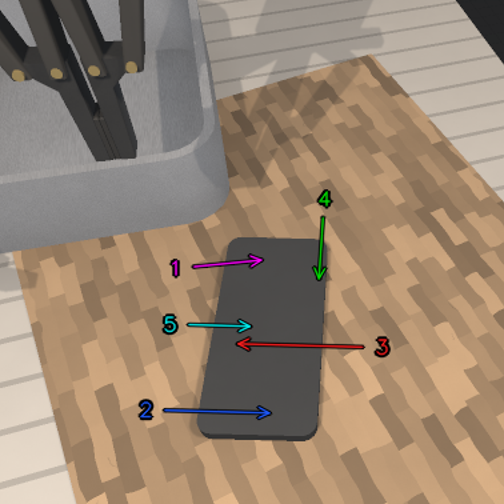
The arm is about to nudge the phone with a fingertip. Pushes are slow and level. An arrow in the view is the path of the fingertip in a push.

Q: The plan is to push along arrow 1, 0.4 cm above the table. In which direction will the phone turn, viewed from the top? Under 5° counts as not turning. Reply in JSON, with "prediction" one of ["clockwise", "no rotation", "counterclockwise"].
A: {"prediction": "clockwise"}
